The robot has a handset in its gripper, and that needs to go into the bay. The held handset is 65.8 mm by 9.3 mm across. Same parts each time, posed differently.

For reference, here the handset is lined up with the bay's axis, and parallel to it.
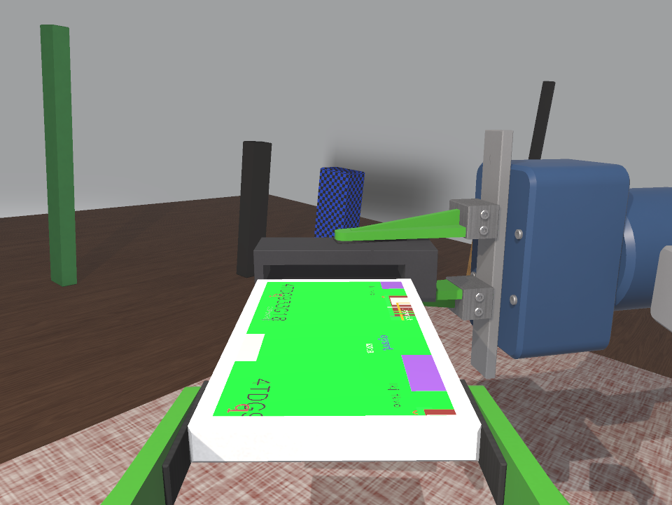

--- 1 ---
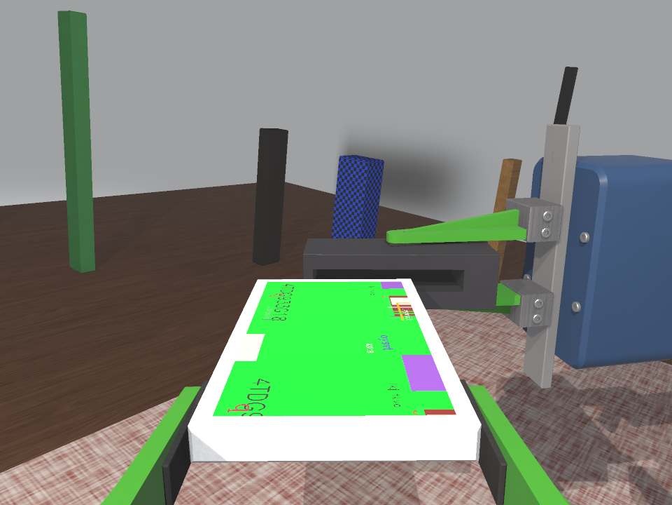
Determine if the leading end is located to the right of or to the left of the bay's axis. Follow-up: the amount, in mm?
24 mm left
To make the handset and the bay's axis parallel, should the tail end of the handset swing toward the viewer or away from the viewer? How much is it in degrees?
1° away
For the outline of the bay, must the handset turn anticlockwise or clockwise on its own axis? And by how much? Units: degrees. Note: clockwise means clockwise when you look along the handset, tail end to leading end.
0°
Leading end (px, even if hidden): (334, 288)
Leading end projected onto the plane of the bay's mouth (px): (334, 283)
